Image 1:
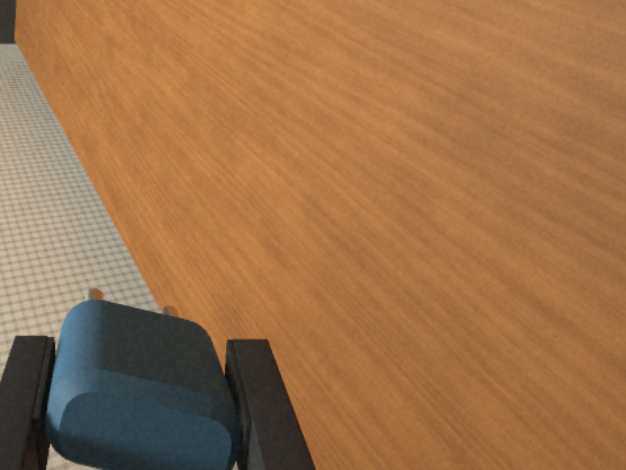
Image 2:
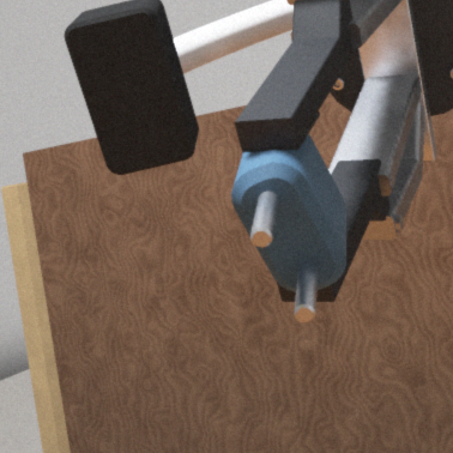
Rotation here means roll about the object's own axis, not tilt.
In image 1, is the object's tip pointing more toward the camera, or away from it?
Away
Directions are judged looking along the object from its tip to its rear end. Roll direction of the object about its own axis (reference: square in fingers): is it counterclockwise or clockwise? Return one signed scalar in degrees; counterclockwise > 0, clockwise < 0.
14.5
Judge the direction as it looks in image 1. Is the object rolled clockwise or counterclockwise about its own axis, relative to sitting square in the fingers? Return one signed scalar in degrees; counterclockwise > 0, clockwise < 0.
-14.5
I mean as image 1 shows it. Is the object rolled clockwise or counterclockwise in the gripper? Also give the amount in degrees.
14.5° clockwise
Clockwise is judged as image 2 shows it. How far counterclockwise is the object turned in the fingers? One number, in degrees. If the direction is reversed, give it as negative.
14.5
